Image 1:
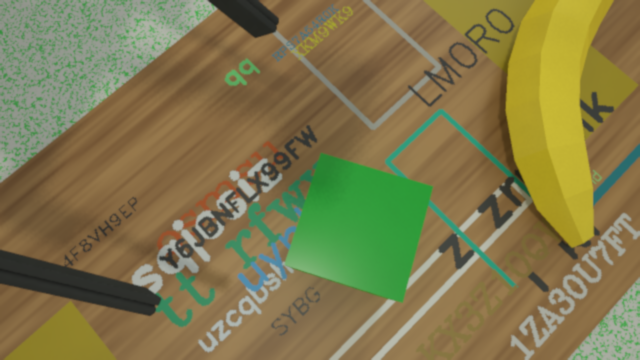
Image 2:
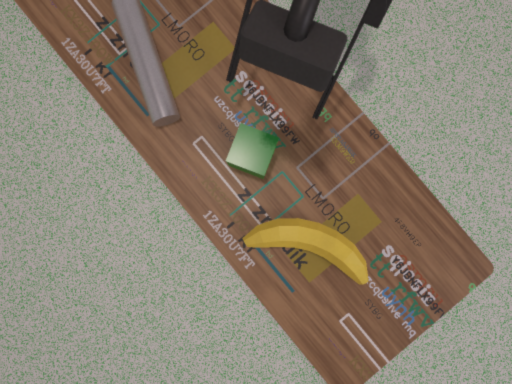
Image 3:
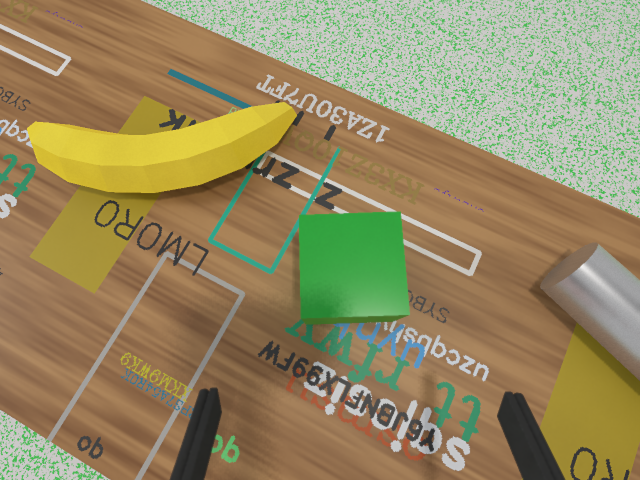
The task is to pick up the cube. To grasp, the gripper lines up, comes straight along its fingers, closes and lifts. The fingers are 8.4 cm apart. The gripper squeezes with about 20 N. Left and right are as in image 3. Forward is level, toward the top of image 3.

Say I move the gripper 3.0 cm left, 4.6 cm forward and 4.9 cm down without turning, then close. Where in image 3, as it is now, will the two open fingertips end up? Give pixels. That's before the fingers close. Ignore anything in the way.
[188, 277] and [375, 278]

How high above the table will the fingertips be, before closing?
2.3 cm

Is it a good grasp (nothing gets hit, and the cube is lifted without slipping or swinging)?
No

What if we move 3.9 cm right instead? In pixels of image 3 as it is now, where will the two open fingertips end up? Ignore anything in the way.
[350, 399] and [633, 403]

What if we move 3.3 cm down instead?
[242, 388] and [463, 391]

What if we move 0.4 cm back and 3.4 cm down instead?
[242, 399] and [464, 402]
